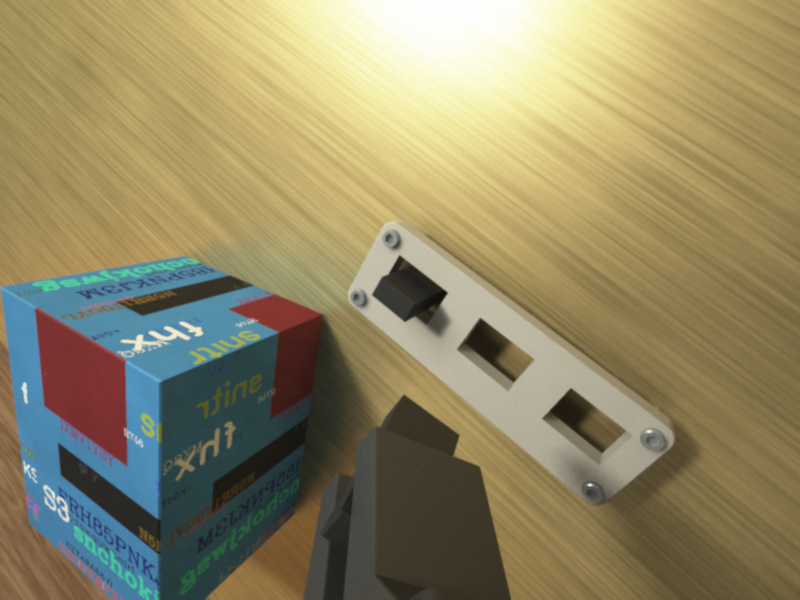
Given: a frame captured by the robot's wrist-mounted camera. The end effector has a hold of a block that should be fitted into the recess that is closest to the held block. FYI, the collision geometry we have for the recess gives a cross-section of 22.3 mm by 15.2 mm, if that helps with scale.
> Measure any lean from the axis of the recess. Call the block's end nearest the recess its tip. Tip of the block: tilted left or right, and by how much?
Left by 10°
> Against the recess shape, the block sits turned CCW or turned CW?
CW
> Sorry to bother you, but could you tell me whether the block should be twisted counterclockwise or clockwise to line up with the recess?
Counterclockwise
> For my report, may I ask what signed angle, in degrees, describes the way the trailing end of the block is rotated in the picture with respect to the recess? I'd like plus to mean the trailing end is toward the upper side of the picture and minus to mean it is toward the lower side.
-7°
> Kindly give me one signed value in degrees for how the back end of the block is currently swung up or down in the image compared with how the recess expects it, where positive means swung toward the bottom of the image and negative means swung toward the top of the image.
+7°
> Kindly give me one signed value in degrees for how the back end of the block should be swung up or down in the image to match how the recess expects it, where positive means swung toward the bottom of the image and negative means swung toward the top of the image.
-7°
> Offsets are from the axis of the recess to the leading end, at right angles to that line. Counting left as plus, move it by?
1.4 mm
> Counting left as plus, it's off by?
-1.4 mm
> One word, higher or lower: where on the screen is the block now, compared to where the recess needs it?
higher
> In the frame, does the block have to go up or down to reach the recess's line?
It has to go down in the frame.
